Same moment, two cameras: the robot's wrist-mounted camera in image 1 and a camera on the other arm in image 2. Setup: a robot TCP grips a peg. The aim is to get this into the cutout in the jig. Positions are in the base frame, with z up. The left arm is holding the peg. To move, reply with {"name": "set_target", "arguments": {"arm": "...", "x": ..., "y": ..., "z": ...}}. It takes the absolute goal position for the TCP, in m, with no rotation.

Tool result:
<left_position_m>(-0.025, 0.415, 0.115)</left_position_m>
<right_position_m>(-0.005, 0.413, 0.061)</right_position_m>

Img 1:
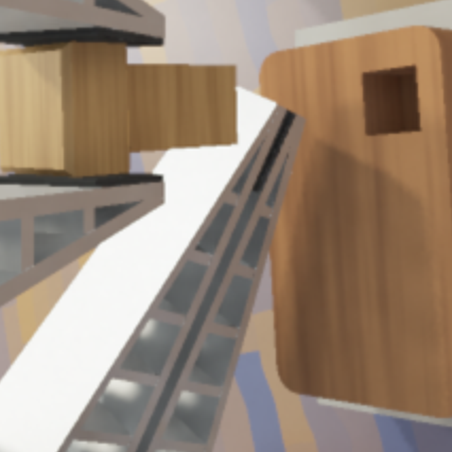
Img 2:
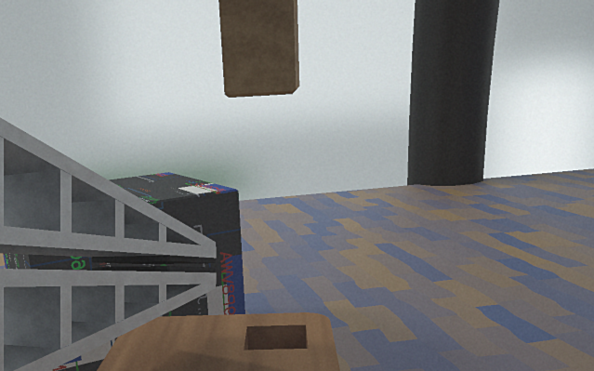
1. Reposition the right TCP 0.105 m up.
{"name": "set_target", "arguments": {"arm": "right", "x": -0.005, "y": 0.413, "z": 0.166}}

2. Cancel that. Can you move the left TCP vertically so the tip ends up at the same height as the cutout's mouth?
{"name": "set_target", "arguments": {"arm": "left", "x": -0.025, "y": 0.415, "z": 0.067}}
